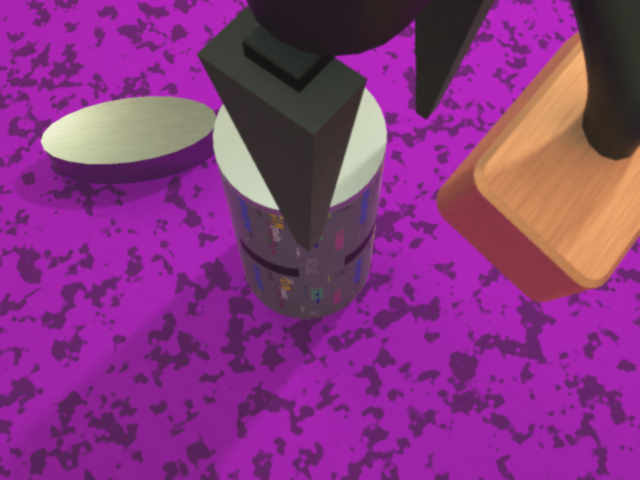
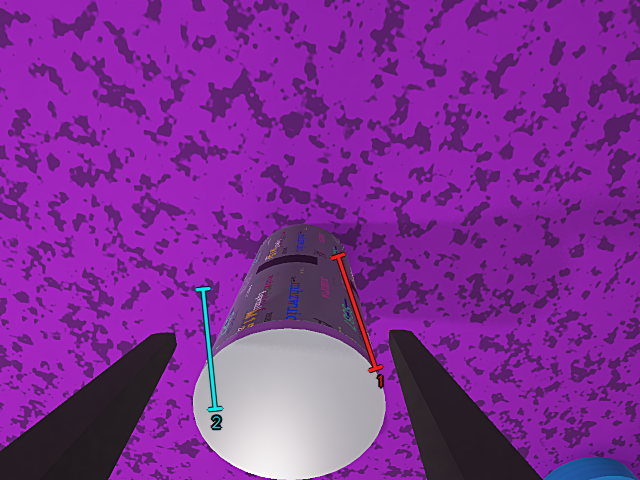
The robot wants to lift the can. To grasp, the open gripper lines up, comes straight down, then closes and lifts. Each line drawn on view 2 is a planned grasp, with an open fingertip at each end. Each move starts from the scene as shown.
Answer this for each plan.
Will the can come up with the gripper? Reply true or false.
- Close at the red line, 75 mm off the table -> false
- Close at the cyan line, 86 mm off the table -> false
